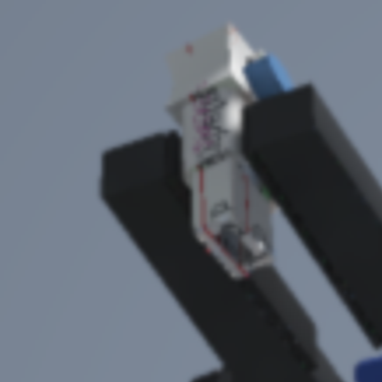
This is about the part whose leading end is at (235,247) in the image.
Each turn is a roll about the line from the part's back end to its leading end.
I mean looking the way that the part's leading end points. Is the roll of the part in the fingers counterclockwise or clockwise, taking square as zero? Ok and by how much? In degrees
6 deg clockwise
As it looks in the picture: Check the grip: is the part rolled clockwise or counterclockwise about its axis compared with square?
Counterclockwise
